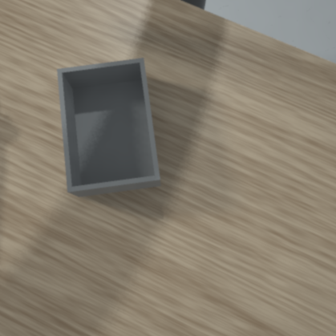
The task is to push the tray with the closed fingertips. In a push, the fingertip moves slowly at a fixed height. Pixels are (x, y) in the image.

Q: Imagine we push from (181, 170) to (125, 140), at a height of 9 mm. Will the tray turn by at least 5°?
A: Yes
